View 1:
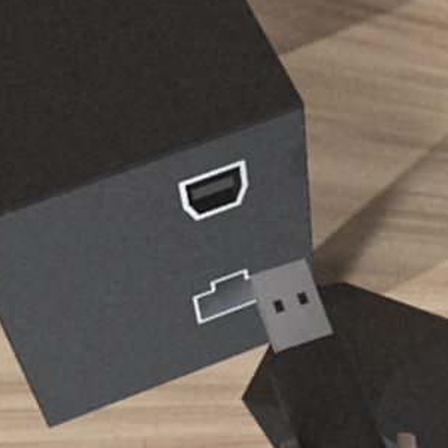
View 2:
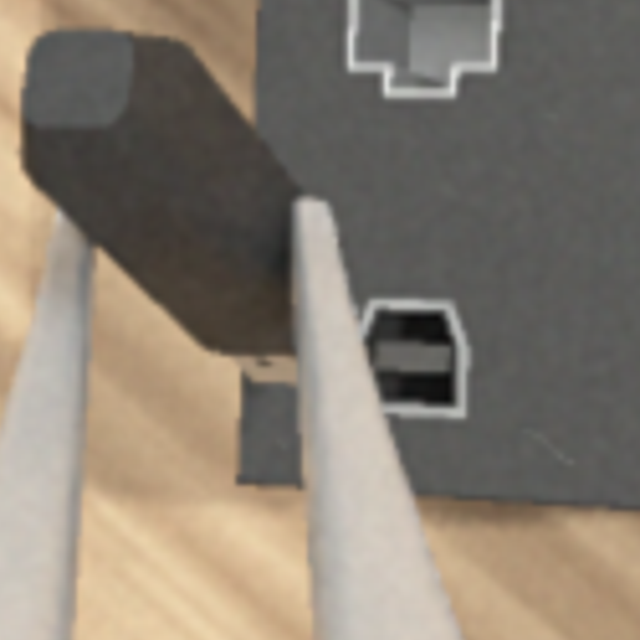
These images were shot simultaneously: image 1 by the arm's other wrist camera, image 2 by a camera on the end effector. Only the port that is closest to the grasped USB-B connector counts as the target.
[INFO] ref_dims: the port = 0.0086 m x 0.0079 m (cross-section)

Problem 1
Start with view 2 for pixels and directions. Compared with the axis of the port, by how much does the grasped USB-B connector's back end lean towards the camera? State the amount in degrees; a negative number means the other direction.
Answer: 3.4
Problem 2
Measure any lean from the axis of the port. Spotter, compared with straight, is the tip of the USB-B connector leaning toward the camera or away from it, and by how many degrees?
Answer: Away from the camera, 3.4°
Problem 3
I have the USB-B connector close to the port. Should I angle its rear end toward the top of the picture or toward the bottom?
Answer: Bottom
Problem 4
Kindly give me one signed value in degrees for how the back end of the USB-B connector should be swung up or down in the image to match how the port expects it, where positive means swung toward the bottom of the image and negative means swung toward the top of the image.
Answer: +15.6°
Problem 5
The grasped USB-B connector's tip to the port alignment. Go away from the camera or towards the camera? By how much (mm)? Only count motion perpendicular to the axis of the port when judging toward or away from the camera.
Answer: 2.8 mm towards
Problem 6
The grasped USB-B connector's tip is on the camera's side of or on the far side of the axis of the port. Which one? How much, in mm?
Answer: 2.8 mm to the far side
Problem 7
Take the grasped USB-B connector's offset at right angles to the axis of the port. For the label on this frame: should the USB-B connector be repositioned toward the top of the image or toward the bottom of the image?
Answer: Bottom
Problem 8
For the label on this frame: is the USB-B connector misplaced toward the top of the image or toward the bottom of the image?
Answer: Top
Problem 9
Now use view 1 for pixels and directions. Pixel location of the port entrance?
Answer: (215, 192)
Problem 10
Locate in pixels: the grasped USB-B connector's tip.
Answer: (276, 274)
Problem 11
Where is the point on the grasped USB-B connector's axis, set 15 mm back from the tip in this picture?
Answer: (312, 370)
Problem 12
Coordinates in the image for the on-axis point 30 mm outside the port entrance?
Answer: (296, 352)
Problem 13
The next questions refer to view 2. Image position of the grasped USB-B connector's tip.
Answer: (310, 338)
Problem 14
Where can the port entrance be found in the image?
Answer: (409, 357)
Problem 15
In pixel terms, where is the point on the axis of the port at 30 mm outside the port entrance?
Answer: (282, 351)
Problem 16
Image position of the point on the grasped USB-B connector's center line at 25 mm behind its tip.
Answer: (217, 234)
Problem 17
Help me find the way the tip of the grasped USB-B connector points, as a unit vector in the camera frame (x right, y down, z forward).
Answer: [0.30, 0.30, 0.91]
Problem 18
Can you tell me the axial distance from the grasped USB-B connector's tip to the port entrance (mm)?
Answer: 16.3
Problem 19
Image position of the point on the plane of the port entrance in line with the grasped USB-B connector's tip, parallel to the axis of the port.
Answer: (377, 342)
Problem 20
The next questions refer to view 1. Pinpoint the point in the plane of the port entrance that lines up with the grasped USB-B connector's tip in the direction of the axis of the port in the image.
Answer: (233, 190)
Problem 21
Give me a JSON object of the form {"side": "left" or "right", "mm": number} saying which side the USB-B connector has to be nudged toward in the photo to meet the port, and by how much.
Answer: {"side": "left", "mm": 2.5}
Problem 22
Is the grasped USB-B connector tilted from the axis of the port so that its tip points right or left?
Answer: Right
